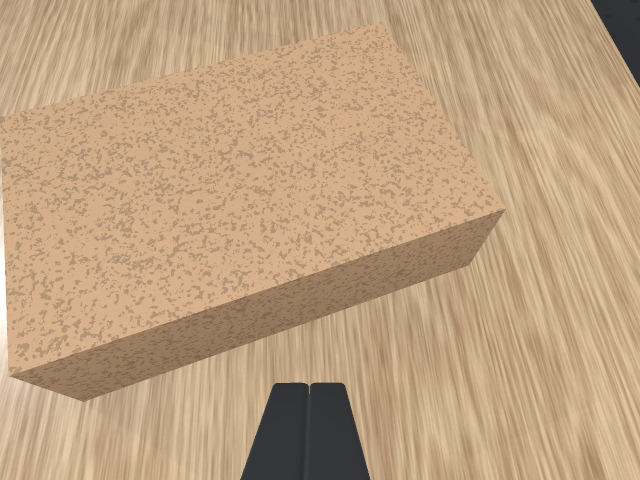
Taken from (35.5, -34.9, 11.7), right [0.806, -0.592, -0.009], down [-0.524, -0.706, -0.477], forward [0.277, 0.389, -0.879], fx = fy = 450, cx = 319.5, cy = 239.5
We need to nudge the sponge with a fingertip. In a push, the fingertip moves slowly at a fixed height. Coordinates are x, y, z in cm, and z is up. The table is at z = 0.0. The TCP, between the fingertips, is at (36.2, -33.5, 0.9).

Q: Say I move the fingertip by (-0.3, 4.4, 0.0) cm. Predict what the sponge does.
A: It slides, and turns clockwise by about 20° (seen from above).
